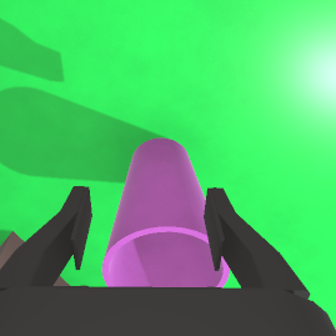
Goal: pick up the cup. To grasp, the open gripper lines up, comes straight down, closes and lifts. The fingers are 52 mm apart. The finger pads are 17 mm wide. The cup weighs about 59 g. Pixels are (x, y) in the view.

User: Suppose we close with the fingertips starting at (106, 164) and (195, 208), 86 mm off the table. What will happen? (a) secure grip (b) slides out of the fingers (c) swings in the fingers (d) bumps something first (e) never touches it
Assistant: d
